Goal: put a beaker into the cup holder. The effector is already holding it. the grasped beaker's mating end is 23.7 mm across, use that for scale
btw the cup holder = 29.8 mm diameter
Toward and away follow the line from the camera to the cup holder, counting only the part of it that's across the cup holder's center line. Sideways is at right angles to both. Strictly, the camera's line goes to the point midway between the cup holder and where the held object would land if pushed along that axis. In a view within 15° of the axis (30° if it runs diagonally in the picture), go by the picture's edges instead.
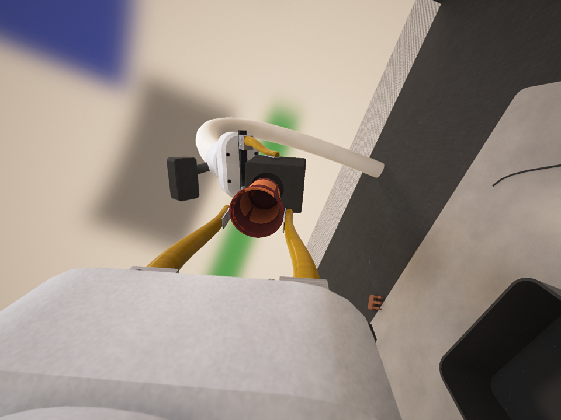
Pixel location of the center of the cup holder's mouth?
(267, 188)
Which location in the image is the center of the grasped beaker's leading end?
(264, 192)
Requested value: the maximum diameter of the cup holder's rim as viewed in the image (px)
33 px
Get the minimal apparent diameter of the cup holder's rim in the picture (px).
31 px
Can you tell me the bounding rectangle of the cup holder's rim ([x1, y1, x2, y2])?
[251, 172, 283, 204]
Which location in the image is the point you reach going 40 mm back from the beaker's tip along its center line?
(256, 212)
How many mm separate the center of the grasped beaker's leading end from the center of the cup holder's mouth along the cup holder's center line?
Hard to tell at this size: about 18 to 41 mm. A closer look would settle it.
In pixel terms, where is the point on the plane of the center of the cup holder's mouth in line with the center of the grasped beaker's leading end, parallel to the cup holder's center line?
(270, 183)
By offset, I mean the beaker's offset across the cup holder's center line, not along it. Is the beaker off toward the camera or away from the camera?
toward the camera
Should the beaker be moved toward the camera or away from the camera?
away from the camera
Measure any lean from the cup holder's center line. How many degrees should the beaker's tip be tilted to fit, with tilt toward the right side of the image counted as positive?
3.2°
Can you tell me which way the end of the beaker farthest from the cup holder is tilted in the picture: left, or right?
Right
